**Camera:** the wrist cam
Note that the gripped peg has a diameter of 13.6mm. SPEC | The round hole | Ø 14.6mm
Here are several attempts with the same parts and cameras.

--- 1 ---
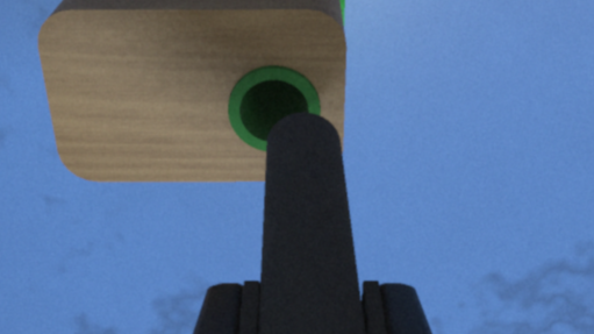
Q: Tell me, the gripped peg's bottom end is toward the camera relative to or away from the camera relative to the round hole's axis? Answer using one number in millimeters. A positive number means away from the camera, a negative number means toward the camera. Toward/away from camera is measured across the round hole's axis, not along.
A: -4

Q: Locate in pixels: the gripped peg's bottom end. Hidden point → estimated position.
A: (303, 143)

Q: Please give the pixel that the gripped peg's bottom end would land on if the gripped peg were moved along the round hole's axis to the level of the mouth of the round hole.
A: (302, 96)

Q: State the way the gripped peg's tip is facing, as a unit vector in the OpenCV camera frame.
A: [-0.01, -0.52, 0.85]

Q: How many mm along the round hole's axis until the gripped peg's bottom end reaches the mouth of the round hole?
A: 20 mm

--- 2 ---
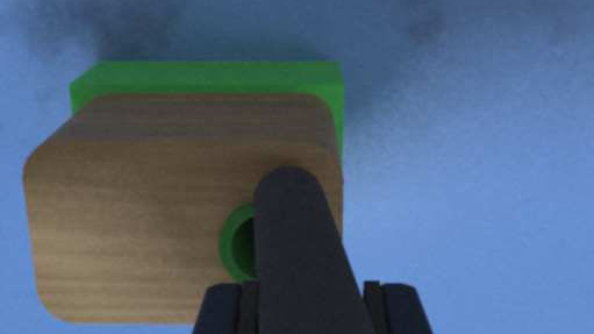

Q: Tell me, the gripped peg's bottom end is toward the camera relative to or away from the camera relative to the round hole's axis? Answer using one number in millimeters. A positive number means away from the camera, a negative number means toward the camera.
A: -11

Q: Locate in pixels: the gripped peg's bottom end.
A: (288, 199)

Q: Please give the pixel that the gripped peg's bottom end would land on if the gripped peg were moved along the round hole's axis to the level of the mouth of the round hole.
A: (288, 195)

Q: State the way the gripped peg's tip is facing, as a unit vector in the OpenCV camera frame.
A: [-0.07, -0.28, 0.96]

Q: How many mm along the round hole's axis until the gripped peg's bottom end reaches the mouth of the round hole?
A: 2 mm
